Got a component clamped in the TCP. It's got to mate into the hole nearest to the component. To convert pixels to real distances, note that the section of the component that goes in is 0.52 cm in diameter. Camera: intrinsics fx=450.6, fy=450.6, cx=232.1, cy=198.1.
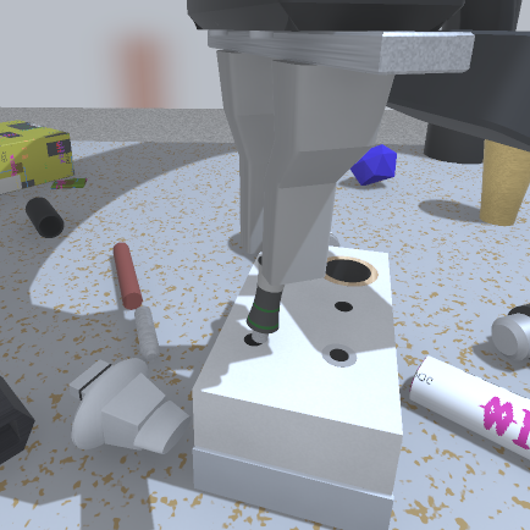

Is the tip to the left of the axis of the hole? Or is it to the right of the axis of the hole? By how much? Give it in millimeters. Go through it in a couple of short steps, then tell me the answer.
Tip at [259, 338], hole at [253, 339]
Gap along the axis ≈ 1.4 mm
Pushed straight in, it lands at [259, 341]
Its miss has a component of 5.6 px right
Scale that way ≈ 3.09 px/mm
Offset = 5.6 / 3.09 = 1.8 mm
Answer: Right, 1.8 mm
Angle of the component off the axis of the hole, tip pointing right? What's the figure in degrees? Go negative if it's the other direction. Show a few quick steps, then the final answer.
Tip at [259, 338]
10 mm back along its center line: [265, 311]
If it were straight, that would be at [260, 311]
The difference has a component of 4.8 px right
At about 3.19 px/mm, that's 4.8 / 3.19 = 1.5 mm
Its top leans asin(1.5 / 10) = 9° that way, so its tip points left
Answer: -9
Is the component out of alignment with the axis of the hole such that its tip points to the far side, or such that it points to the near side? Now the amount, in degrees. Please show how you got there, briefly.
Tip at [259, 338]
10 mm back along its center line: [265, 311]
If it were straight, that would be at [260, 311]
The difference has a component of 0.7 px to the far side
At about 1.87 px/mm, that's 0.7 / 1.87 = 0.4 mm
Its top leans asin(0.4 / 10) = 2° that way, so its tip points to the near side
Answer: Near side, 2°
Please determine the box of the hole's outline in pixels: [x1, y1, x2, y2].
[244, 333, 263, 345]
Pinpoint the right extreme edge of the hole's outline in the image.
[263, 340]
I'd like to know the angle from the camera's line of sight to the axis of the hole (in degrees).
52°
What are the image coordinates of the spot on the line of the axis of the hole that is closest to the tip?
[254, 336]
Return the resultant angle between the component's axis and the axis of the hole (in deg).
9°
